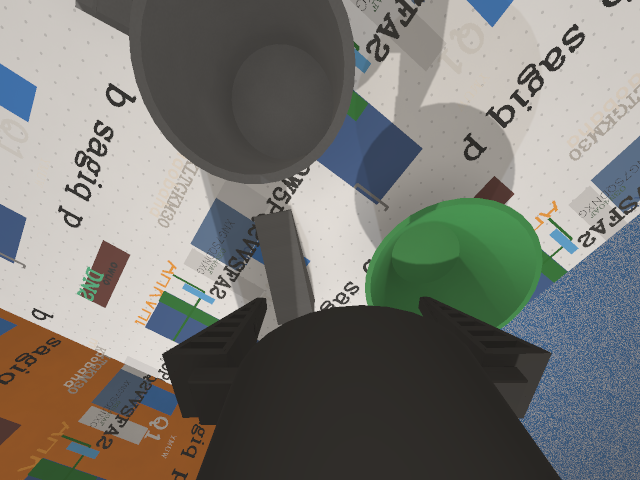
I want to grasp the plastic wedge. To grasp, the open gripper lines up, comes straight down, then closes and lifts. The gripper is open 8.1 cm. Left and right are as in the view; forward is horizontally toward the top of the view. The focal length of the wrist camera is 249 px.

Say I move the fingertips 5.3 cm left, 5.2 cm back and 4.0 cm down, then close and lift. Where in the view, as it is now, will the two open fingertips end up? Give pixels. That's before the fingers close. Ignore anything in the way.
(214, 328) and (320, 327)

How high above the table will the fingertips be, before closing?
3.1 cm

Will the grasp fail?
Yes.

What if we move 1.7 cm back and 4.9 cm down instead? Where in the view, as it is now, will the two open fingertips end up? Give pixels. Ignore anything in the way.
(282, 282) and (391, 281)

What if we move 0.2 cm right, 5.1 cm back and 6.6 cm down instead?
(289, 305) and (384, 305)
